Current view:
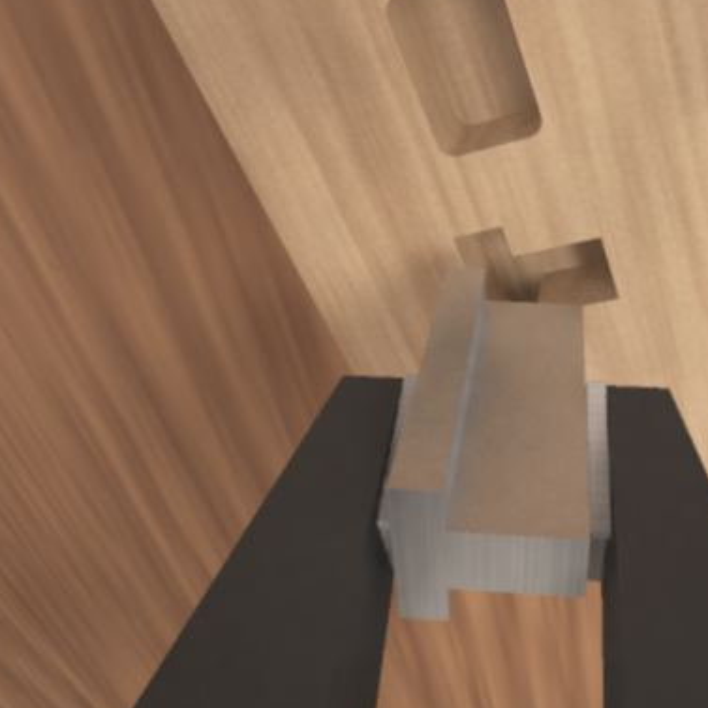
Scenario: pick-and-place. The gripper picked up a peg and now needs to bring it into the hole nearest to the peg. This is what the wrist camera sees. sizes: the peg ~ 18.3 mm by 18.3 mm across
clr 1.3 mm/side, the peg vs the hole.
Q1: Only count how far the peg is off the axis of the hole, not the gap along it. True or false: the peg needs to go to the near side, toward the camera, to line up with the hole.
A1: True
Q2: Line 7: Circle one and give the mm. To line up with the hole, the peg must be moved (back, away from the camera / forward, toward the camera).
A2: Forward, toward the camera, 2 mm
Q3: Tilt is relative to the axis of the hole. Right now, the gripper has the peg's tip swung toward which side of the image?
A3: Left
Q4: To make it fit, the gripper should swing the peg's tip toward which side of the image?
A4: Right
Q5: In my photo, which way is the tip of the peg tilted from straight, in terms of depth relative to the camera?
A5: Away from the camera
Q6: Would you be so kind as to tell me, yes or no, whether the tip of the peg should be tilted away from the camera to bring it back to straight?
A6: No
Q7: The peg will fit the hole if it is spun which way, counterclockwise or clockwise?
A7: counterclockwise
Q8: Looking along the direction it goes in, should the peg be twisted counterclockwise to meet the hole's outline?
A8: Yes.
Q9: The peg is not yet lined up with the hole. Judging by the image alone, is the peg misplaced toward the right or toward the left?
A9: Toward the left
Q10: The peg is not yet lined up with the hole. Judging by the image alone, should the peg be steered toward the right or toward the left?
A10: Toward the right
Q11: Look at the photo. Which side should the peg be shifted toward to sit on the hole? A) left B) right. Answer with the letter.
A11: B
